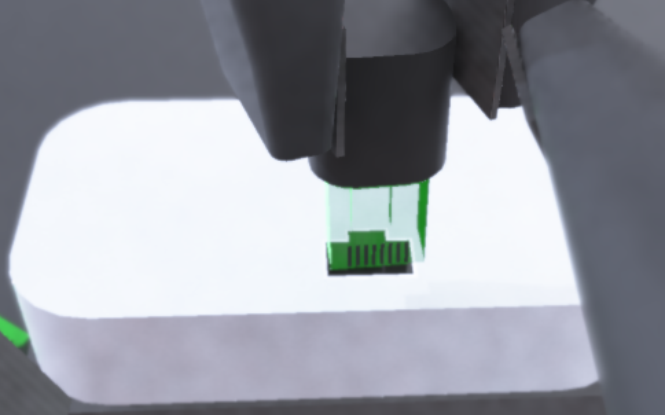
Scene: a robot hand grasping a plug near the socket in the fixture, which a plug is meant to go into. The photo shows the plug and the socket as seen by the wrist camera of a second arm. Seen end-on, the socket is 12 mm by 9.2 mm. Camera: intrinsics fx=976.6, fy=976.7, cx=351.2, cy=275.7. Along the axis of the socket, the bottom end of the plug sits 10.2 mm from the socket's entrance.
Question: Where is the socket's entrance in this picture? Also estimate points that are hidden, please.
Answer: [369, 258]
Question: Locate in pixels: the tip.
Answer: [374, 248]
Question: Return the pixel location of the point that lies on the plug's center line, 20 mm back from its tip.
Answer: [376, 118]
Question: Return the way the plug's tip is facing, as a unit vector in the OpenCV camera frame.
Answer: [0.01, 0.70, 0.72]
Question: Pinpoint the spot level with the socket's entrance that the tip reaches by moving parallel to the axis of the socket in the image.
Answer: [371, 304]
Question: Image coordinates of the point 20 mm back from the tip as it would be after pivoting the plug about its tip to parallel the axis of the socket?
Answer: [381, 117]
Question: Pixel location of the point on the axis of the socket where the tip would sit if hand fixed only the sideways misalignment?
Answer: [371, 202]
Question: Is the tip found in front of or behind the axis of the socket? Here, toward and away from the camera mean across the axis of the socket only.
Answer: In front
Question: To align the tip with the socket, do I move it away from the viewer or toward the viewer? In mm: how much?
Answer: 8.7 mm away
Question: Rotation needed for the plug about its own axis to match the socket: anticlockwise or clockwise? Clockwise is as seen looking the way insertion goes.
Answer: Clockwise
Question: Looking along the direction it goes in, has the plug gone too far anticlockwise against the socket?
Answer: Yes
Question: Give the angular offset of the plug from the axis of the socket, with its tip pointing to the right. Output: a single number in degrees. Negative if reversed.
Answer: 2
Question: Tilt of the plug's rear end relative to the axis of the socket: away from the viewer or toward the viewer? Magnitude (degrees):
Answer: 1 deg toward
